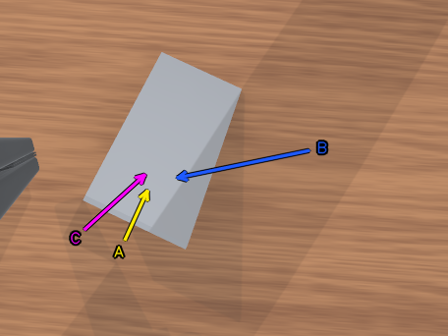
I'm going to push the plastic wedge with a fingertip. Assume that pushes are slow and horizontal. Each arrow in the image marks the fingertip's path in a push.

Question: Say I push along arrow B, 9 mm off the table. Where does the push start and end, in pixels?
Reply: From (308, 150) to (178, 177)

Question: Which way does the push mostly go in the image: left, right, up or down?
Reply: left

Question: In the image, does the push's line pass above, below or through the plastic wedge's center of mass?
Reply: Below it

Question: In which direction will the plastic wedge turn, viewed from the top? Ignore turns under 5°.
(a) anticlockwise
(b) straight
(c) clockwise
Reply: c
